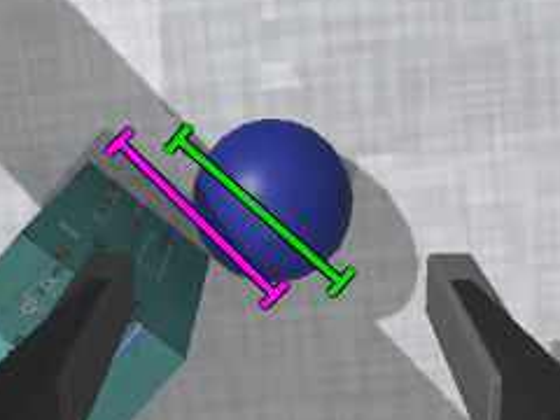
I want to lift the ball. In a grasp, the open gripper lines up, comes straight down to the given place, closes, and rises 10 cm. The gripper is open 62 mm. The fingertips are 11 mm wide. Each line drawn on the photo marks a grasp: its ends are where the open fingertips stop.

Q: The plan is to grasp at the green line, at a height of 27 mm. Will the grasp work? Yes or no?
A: Yes
